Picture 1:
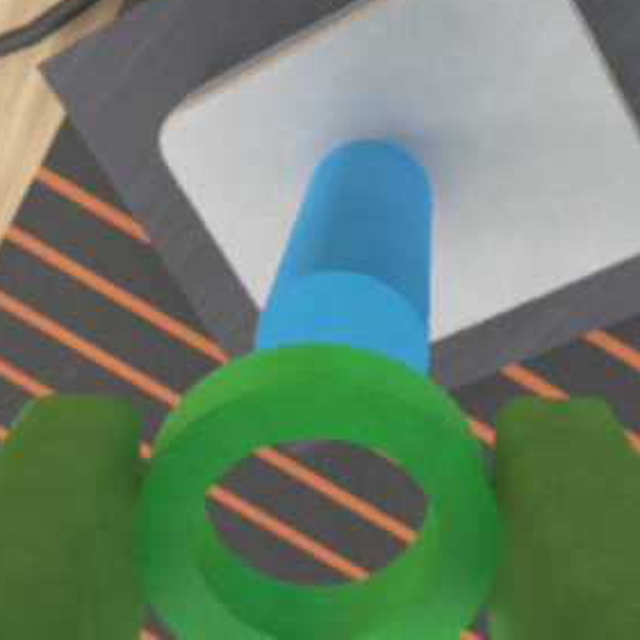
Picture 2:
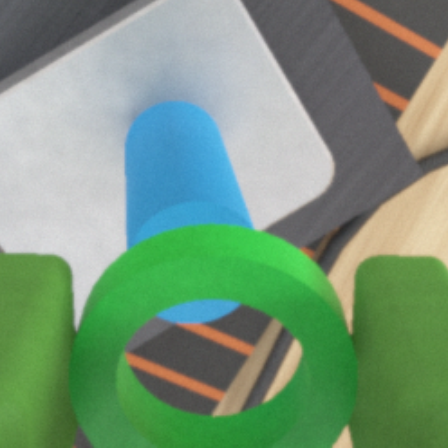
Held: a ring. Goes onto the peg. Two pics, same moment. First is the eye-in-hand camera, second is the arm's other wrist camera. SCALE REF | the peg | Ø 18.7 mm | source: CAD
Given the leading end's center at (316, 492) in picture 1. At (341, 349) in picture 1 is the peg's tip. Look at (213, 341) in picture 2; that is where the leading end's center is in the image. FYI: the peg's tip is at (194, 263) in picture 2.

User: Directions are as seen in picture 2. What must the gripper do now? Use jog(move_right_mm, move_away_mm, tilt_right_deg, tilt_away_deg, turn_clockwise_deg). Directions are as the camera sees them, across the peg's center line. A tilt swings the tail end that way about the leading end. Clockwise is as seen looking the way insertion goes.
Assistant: jog(-0.5, 2.1, 8, -1, 0)

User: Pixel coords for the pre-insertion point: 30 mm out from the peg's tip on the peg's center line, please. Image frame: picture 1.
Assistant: (299, 569)

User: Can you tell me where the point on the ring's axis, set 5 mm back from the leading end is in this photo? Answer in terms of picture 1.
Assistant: (316, 533)

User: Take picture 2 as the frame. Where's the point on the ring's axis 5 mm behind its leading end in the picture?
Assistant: (213, 375)

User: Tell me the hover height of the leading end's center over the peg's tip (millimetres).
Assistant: 19 mm

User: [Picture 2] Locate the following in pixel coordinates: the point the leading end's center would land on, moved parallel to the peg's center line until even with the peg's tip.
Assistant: (195, 249)

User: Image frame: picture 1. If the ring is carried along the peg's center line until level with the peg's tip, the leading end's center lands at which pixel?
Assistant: (339, 366)
